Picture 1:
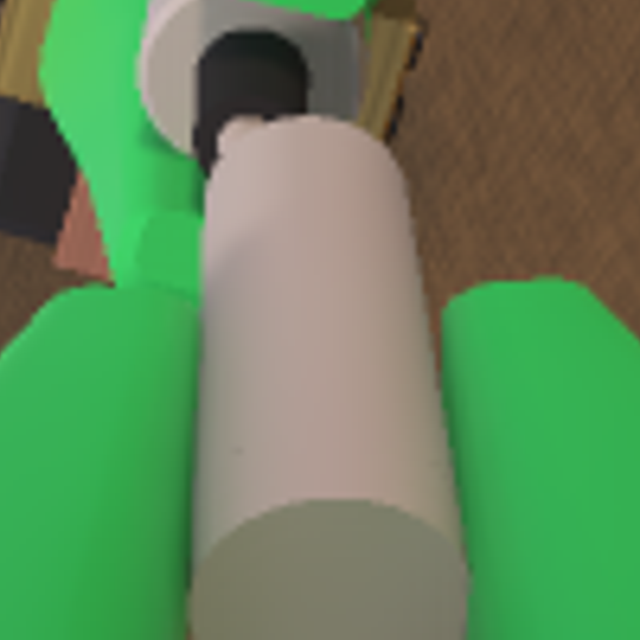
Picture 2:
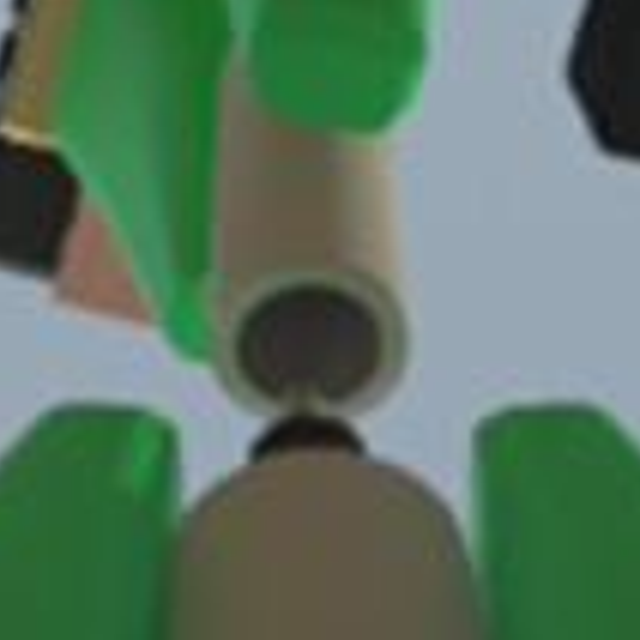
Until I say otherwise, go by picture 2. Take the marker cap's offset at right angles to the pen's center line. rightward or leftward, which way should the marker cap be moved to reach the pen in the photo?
leftward
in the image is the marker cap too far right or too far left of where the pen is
too far right
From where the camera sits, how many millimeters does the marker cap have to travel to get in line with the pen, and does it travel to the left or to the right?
0.6 mm, to the left
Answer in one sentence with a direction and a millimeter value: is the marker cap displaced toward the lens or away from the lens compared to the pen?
It is displaced 3.4 mm toward the lens.
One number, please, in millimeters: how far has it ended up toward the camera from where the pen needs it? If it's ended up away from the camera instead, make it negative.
+3.4 mm
